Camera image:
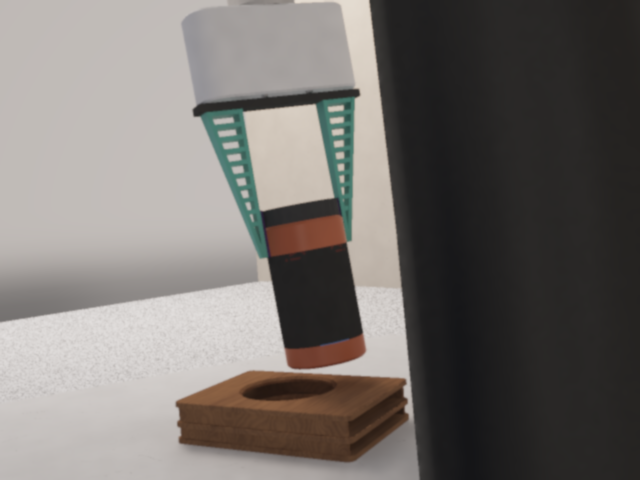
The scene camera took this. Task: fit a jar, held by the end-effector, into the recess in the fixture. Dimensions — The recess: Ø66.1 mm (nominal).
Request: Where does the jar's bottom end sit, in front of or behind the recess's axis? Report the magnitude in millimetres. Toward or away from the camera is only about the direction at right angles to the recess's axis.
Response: Hard to tell from this view: somewhere between 6 mm in front and 7 mm behind. I'd look again from closer, or from another side.
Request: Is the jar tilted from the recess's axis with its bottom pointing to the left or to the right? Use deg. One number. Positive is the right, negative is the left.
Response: 6
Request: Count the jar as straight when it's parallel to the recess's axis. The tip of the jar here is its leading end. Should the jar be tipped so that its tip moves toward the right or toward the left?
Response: Its tip should move toward the left.
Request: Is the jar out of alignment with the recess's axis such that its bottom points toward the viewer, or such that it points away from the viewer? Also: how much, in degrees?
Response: 3° toward
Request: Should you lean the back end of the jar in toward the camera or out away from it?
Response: toward
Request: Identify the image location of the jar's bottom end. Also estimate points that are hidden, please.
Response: (327, 360)
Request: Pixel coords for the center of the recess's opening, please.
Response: (288, 387)
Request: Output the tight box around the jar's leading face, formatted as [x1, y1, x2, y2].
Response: [290, 351, 364, 369]
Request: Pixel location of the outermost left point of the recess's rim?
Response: (242, 391)
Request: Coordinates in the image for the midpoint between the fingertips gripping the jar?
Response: (306, 249)
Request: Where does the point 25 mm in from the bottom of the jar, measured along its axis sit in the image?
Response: (321, 325)
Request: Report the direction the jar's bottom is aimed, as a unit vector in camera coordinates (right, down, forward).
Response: [0.18, 0.98, 0.02]
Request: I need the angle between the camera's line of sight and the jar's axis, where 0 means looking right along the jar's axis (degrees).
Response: 80
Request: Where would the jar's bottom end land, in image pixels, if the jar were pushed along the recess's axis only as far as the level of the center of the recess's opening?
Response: (329, 384)
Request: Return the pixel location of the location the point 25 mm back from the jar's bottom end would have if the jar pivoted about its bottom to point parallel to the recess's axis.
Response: (324, 325)
